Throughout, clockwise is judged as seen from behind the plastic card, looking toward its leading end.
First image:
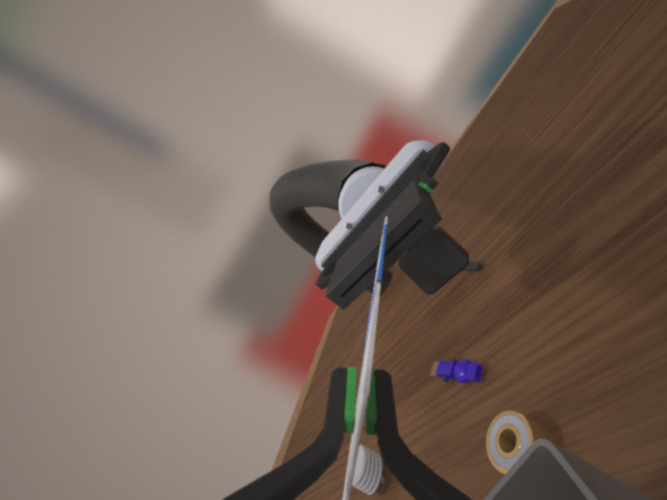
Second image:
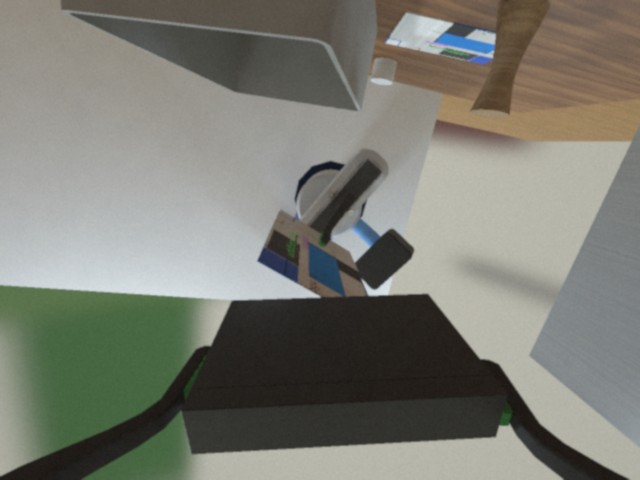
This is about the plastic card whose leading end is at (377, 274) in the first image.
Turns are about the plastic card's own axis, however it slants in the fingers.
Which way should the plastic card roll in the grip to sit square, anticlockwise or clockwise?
anticlockwise
